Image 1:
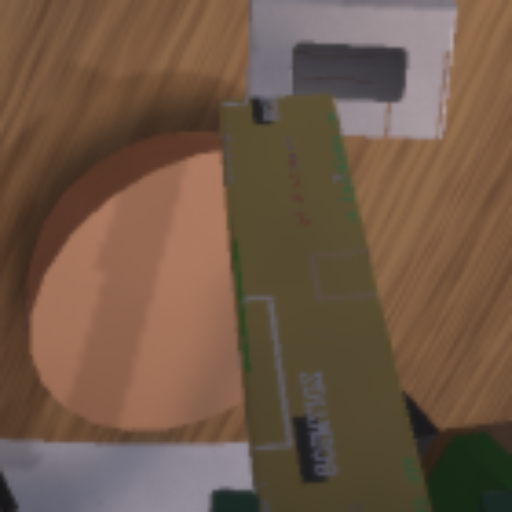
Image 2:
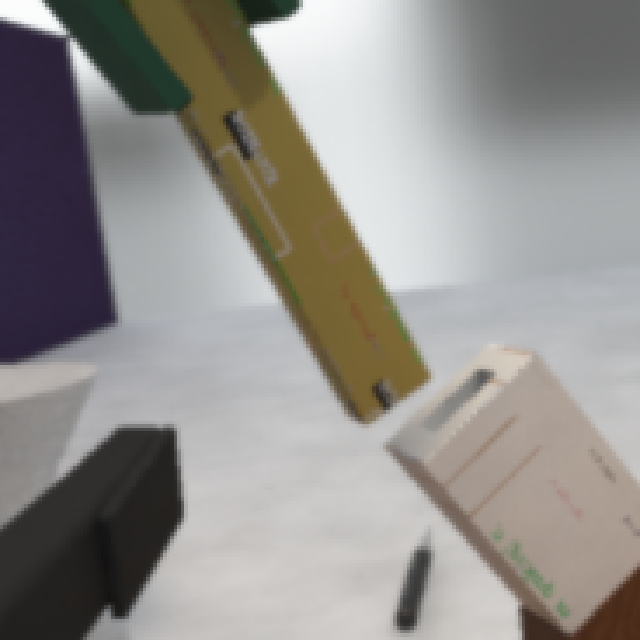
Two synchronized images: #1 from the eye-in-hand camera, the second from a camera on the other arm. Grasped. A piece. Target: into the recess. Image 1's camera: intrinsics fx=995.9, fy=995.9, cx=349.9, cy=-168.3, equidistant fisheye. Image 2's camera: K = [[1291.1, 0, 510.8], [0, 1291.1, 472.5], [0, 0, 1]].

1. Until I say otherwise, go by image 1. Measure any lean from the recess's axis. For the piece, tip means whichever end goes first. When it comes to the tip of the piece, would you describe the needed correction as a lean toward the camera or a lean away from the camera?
Away
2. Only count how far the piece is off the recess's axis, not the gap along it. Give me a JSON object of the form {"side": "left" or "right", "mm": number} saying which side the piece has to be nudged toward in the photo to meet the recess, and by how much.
{"side": "right", "mm": 9.6}
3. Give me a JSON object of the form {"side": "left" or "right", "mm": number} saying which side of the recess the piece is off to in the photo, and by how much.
{"side": "left", "mm": 9.6}
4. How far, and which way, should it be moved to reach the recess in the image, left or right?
9.6 mm right
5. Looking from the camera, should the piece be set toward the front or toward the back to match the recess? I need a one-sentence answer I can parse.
It should be set toward the front.
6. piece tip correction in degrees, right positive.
9
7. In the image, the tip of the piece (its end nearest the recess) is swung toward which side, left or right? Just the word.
left
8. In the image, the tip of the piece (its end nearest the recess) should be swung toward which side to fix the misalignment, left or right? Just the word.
right
